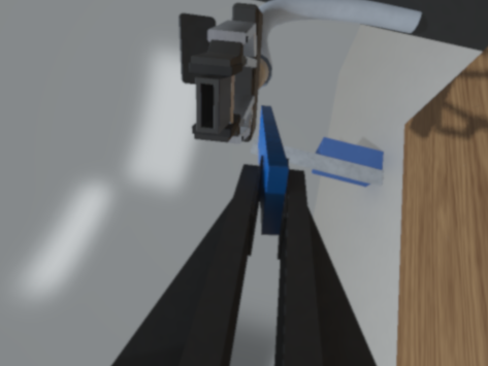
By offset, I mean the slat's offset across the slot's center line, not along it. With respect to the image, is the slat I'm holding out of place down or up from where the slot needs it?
down

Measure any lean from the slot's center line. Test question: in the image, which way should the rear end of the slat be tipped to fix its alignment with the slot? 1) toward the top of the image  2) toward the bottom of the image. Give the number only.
1

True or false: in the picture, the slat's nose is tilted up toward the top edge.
True

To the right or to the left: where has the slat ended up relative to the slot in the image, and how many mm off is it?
To the right, 32 mm

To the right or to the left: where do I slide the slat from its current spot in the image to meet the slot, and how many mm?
To the left, 32 mm

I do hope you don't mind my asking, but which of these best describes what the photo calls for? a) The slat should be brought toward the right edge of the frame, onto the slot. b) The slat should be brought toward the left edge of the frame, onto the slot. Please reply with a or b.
b

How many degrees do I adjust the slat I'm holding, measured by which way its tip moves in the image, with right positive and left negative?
7°

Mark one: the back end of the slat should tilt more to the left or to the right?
left
